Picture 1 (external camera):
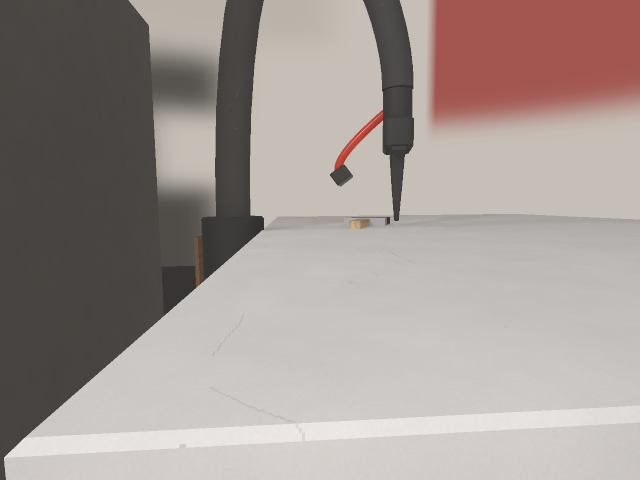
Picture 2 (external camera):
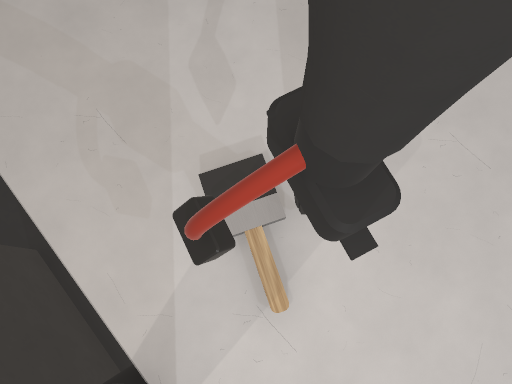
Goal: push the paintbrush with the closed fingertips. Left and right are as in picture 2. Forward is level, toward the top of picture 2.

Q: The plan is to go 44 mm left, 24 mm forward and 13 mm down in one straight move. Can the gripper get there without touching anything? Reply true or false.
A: false
